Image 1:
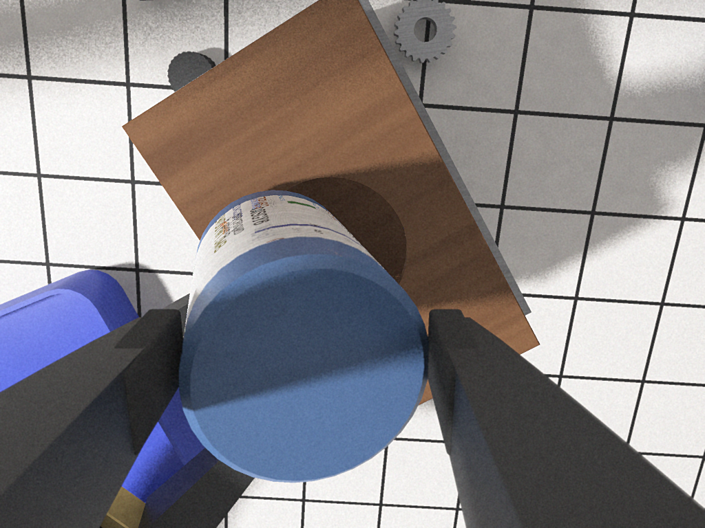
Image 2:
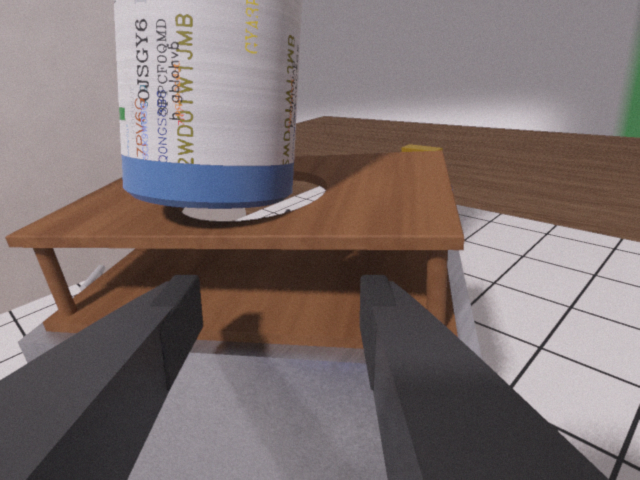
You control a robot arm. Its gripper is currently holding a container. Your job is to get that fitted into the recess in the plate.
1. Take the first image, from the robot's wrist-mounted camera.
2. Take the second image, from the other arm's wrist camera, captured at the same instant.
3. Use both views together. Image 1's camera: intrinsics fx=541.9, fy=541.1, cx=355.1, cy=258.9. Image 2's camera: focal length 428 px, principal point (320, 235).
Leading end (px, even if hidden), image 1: (274, 264)
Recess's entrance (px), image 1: (331, 253)
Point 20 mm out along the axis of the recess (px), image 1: (328, 272)
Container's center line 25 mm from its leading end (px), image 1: (283, 292)
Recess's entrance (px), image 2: (253, 191)
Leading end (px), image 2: (211, 194)
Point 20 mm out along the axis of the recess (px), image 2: (243, 130)
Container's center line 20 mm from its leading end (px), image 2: (211, 123)
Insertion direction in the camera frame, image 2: [0.09, 0.90, 0.42]
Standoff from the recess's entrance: 5.2 mm
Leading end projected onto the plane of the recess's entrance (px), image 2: (215, 210)
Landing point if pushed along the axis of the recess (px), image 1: (277, 260)
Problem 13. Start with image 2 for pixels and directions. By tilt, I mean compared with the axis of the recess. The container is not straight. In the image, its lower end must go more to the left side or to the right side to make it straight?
right
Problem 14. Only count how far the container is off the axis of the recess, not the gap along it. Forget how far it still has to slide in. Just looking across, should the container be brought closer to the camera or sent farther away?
farther away
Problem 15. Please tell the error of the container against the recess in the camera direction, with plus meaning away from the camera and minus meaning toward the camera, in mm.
-11.8 mm
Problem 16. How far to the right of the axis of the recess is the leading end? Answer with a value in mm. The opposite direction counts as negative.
-12.7
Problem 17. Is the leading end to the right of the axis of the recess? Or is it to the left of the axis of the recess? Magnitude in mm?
12.7 mm left
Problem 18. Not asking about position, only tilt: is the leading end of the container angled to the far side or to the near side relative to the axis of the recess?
Near side
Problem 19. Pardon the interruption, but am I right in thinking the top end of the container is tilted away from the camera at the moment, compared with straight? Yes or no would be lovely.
Yes
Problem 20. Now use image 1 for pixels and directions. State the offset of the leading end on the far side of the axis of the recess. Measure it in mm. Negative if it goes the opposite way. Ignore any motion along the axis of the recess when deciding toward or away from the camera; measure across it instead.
7.6
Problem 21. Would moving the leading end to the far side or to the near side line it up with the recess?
Near side
